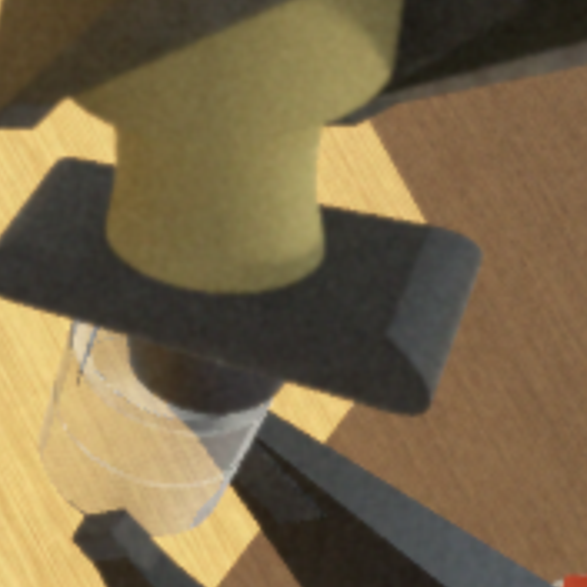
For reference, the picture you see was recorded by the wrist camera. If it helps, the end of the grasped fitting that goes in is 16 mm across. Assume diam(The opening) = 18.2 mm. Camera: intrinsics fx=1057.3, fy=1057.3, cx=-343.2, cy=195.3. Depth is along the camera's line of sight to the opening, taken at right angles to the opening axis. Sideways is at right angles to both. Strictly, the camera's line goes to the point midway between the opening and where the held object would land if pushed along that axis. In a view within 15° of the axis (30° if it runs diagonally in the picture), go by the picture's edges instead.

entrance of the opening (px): (170, 352)
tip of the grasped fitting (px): (206, 361)
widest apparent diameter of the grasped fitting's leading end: 154 px
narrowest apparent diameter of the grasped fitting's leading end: 100 px
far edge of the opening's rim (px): (192, 303)
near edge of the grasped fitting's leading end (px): (186, 410)
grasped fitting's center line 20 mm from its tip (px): (210, 225)
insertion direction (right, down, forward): [0.08, 0.72, 0.68]
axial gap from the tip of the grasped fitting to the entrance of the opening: 8 mm
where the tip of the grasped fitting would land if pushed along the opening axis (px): (188, 401)
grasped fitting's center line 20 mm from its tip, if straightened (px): (262, 236)

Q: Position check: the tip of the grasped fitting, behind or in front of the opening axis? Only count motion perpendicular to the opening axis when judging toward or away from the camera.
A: in front

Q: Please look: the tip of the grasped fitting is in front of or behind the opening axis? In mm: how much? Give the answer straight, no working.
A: 6 mm in front
